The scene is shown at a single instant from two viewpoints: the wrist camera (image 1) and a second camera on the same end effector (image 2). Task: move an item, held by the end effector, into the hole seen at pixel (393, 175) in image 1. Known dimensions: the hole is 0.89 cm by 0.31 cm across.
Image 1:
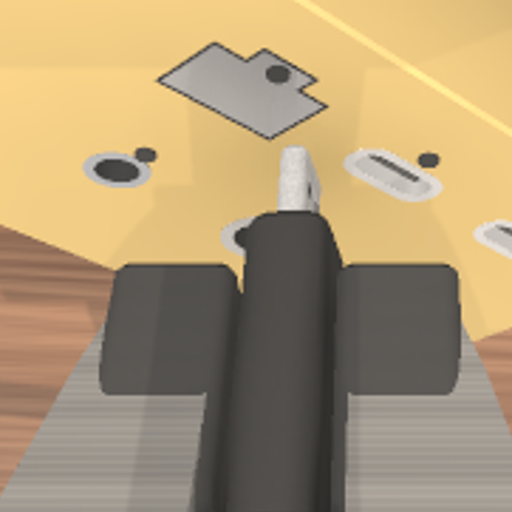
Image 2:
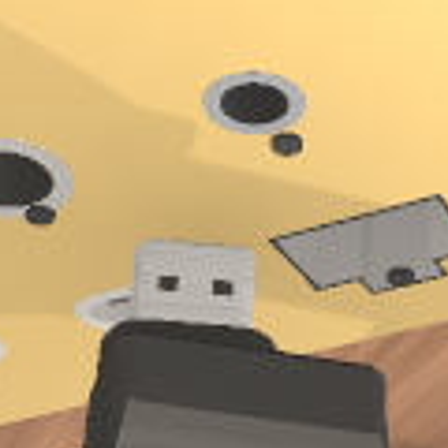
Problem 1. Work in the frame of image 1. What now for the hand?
Roll the item 36 deg counterclockwise, as seen from its tail end. Move the item 8.5 mm right and 1.4 mm away from the camera. Then guide it straight in.
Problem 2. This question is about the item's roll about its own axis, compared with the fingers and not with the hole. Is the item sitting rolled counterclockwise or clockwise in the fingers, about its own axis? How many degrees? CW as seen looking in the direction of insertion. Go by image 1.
counterclockwise, 8 deg
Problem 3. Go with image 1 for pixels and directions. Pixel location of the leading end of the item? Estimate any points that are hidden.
(301,167)
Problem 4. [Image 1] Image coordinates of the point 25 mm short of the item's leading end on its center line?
(282,476)
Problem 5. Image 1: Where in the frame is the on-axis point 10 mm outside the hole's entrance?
(395,282)
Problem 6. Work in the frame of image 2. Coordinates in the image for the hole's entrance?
(145,303)
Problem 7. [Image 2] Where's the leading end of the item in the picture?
(196,250)
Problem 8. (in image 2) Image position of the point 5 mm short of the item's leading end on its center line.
(191,318)
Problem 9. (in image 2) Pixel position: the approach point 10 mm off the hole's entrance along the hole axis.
(131,441)
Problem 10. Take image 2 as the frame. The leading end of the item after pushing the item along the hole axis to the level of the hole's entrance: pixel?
(196,248)
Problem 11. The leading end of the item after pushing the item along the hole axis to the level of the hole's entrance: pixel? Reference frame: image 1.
(301,166)
